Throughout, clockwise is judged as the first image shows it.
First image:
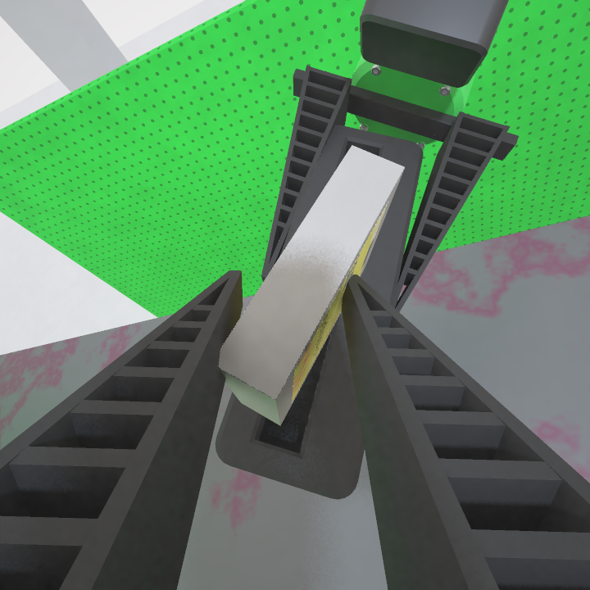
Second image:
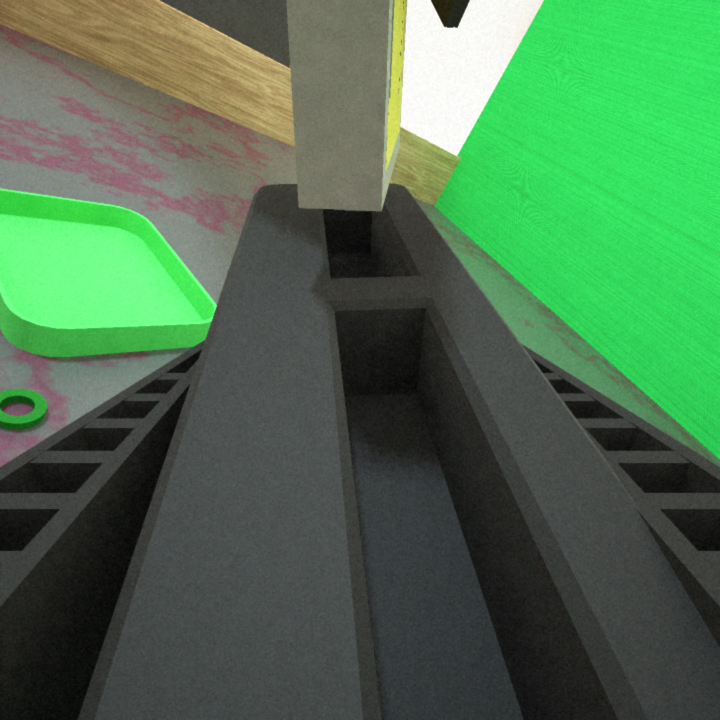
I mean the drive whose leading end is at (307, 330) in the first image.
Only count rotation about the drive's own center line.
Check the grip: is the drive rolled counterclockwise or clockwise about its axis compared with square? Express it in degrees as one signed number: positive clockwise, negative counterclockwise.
27.1

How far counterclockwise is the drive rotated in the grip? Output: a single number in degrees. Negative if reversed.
-27.1
